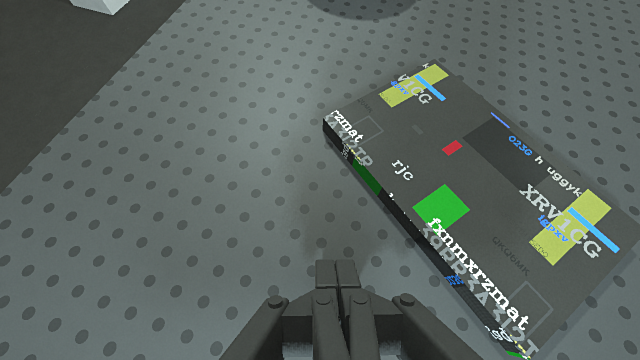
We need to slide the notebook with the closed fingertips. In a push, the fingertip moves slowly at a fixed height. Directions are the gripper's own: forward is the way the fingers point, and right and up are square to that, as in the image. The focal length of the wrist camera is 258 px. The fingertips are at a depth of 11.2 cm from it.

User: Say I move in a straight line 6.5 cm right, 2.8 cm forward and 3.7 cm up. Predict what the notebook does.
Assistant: It slides along with almost no turn.

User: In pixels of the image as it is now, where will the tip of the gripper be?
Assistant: (457, 180)

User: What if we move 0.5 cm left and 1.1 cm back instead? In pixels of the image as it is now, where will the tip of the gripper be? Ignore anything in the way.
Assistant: (323, 294)
